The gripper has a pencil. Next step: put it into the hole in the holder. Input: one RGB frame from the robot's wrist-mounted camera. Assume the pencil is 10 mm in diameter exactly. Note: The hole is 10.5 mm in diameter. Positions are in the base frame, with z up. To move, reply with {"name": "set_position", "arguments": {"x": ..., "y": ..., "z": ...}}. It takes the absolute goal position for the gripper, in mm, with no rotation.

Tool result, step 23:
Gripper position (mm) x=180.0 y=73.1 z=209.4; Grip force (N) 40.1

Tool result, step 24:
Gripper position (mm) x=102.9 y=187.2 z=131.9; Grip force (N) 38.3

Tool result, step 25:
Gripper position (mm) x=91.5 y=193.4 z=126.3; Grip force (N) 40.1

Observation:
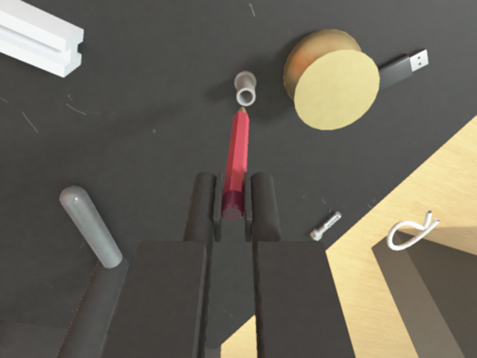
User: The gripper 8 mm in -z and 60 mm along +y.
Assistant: {"name": "set_position", "arguments": {"x": 91.5, "y": 253.4, "z": 118.3}}
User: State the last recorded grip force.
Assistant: 40.1 N
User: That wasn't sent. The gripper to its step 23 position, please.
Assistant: {"name": "set_position", "arguments": {"x": 180.0, "y": 73.1, "z": 209.4}}
